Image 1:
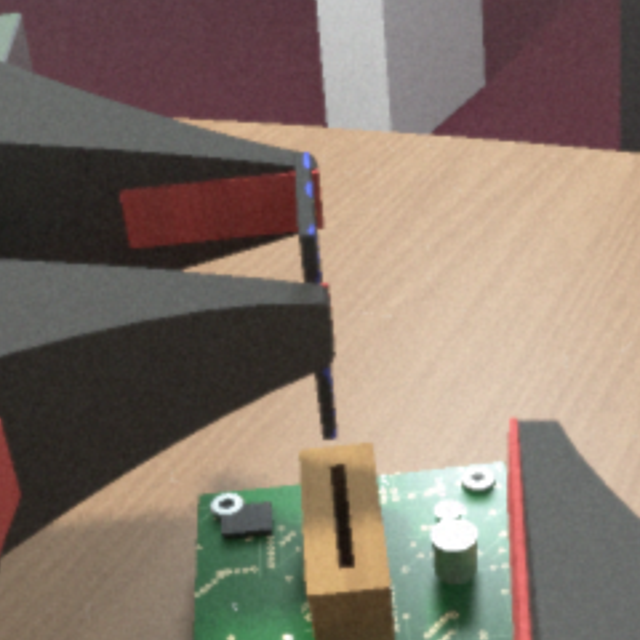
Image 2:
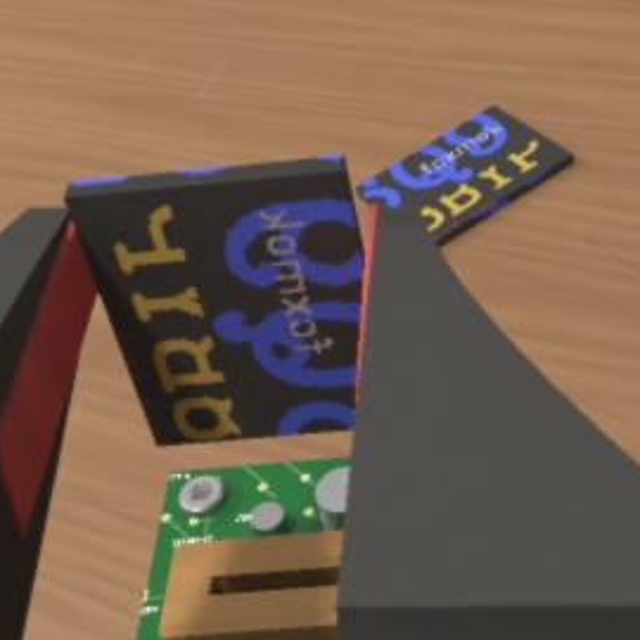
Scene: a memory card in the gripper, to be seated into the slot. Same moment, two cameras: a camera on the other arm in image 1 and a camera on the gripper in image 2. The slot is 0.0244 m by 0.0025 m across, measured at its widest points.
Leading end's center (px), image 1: (326, 389)
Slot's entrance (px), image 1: (341, 513)
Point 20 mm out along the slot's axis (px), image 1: (329, 411)
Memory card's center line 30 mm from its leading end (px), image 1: (305, 204)
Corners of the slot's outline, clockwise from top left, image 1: (329, 465), (345, 463), (355, 567), (338, 569)
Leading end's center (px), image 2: (277, 430)
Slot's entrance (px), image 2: (318, 577)
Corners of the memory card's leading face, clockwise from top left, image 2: (160, 432), (397, 411), (397, 427), (157, 448)
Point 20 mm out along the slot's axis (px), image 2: (283, 456)
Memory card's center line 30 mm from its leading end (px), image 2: (208, 193)
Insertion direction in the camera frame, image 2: [0.12, 0.78, 0.61]
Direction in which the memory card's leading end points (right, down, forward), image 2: [0.12, 0.78, 0.61]
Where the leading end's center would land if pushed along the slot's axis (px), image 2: (320, 577)
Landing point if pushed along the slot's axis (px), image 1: (341, 514)
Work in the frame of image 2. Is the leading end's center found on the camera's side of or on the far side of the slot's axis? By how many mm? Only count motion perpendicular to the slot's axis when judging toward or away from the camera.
Camera's side, 0.1 mm
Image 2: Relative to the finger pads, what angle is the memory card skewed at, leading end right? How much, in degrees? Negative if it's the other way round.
7
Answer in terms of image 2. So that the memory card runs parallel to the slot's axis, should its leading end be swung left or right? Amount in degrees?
0 degrees
